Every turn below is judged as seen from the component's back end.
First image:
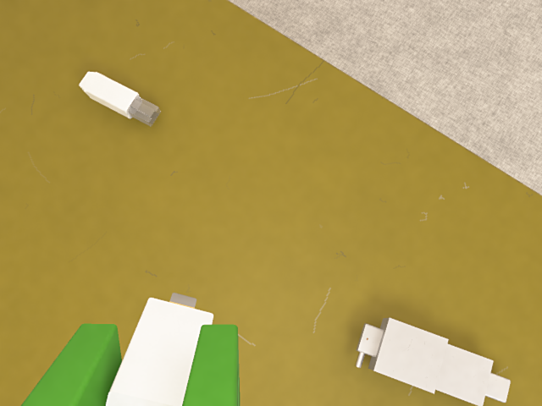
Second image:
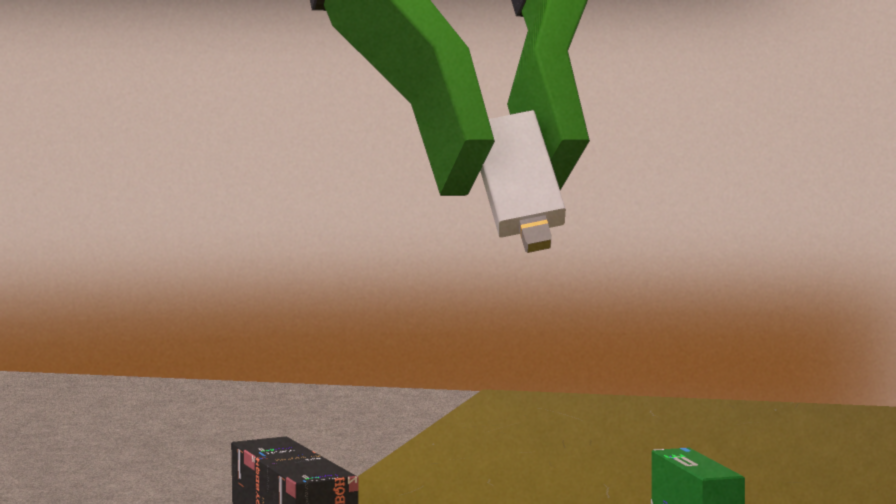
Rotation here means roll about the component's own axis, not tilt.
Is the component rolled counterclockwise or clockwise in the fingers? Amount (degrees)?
17.4° clockwise

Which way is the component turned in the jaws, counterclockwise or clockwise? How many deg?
17.4° clockwise
